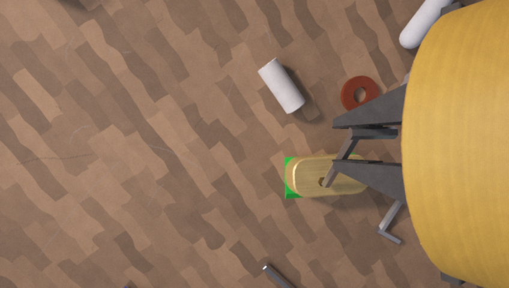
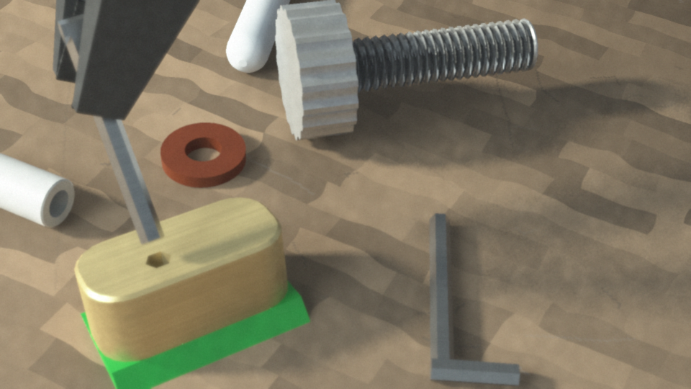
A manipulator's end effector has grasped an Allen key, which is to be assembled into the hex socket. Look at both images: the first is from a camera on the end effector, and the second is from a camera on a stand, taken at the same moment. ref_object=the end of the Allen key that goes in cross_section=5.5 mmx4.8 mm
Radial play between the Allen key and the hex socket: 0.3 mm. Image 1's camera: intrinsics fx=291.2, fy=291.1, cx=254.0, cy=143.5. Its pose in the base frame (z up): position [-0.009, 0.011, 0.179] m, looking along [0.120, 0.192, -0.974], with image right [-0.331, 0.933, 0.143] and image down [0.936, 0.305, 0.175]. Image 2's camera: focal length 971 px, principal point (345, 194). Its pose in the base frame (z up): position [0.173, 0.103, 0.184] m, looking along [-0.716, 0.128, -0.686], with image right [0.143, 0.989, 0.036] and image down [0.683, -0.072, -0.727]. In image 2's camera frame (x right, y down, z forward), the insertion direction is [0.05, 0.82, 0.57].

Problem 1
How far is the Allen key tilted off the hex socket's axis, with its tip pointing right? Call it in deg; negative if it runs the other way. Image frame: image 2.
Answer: +9

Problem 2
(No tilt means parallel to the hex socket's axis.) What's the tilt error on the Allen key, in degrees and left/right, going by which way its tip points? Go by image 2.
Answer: 9° right

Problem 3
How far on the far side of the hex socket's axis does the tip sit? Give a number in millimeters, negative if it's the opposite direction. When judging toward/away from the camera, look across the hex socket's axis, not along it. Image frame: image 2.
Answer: -0.7

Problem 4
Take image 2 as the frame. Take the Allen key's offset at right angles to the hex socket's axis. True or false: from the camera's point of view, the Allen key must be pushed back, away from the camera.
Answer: True

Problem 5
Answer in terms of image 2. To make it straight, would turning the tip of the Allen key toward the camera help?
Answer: No
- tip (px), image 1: (325, 184)
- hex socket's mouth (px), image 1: (322, 181)
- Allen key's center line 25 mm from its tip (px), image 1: (339, 162)
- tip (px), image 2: (153, 241)
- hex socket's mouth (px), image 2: (158, 259)
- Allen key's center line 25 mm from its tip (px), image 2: (113, 135)
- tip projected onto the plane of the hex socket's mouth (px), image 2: (157, 261)
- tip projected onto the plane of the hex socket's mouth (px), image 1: (322, 182)
